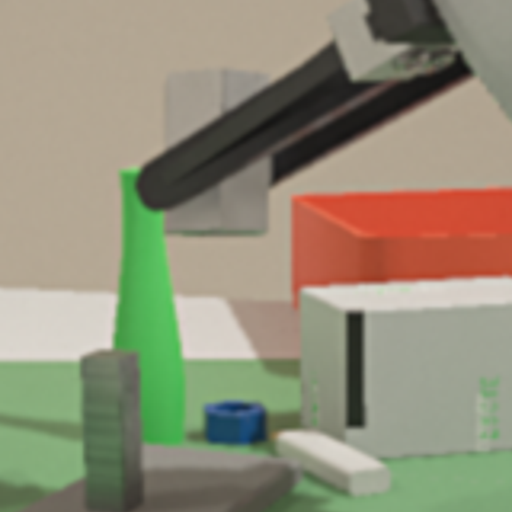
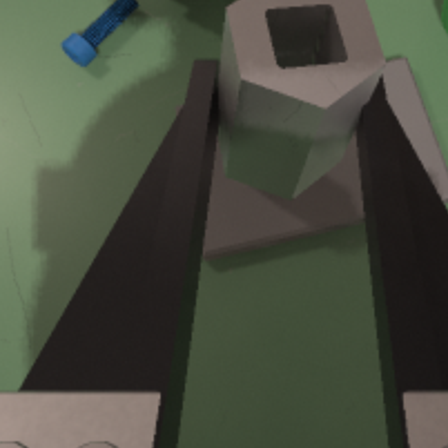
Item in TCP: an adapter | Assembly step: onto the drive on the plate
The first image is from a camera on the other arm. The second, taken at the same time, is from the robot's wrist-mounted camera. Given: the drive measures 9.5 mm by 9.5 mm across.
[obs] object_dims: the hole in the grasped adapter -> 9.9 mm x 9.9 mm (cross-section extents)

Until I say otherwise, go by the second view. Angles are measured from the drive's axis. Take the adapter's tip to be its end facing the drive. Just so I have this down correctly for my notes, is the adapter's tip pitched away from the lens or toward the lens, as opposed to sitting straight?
Toward
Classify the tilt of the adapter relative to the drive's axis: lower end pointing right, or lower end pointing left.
Left
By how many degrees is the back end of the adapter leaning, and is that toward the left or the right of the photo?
8.9°, toward the right.
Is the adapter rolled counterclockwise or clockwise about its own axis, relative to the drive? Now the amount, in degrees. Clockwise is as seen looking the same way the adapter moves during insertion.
1.8° clockwise
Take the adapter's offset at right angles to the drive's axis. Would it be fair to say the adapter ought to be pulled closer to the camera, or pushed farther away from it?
pushed
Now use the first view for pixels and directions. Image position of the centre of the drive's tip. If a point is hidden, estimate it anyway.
(109, 353)
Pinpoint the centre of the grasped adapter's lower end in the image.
(214, 234)
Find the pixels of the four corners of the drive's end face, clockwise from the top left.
(78, 356), (100, 348), (140, 350), (119, 359)
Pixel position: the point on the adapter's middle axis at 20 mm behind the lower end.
(216, 134)
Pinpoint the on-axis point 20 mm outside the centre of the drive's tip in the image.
(106, 257)
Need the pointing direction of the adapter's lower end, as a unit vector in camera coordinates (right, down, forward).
[-0.01, 1.00, -0.02]
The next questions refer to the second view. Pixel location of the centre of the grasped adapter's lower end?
(277, 139)
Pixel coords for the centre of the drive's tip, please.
(236, 97)
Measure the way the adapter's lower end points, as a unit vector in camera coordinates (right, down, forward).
[-0.15, 0.52, 0.84]
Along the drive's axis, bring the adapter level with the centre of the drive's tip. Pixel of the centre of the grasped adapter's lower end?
(279, 187)
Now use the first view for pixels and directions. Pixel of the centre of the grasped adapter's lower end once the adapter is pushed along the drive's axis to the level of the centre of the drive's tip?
(217, 356)
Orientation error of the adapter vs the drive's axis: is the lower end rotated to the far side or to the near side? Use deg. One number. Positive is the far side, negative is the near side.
-9.1
